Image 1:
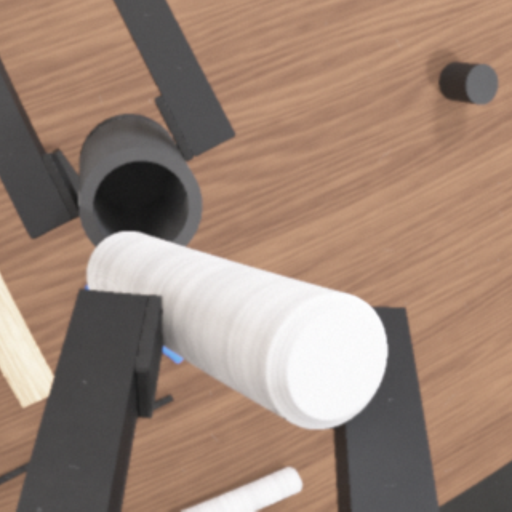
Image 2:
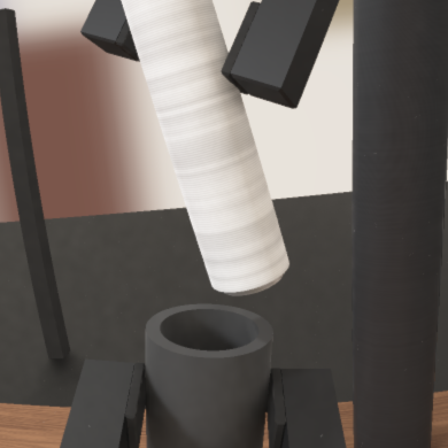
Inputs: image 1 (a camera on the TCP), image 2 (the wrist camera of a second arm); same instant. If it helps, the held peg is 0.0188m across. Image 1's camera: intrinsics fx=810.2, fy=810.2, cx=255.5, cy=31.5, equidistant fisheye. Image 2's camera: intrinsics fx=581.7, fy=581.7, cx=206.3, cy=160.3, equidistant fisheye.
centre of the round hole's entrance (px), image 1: x=141, y=207
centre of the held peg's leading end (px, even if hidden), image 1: x=125, y=272
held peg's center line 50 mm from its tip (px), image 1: x=222, y=317
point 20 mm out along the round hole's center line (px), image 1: x=148, y=234
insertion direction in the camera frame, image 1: [-0.21, -0.06, 0.98]
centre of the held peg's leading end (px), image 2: x=252, y=280
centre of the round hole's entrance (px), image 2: x=209, y=328
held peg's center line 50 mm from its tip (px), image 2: x=188, y=72
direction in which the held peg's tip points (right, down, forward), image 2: [0.29, 0.94, 0.17]
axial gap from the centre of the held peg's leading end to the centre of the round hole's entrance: 8.4 mm
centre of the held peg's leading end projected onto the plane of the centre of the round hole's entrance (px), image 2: x=250, y=313
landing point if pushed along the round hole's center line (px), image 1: x=123, y=259

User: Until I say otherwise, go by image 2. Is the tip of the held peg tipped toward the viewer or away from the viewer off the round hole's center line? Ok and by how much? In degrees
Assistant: away, 3.0°

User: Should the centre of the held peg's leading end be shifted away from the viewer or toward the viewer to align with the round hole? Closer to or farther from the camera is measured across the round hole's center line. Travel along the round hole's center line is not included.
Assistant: toward

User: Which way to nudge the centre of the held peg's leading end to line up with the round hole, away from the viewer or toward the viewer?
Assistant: toward

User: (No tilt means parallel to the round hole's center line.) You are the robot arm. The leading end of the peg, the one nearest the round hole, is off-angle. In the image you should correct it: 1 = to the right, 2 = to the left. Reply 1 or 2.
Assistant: 2

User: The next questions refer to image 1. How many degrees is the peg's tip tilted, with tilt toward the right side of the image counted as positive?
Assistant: -17.4°

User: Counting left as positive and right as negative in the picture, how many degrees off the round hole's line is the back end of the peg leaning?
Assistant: -17.4°
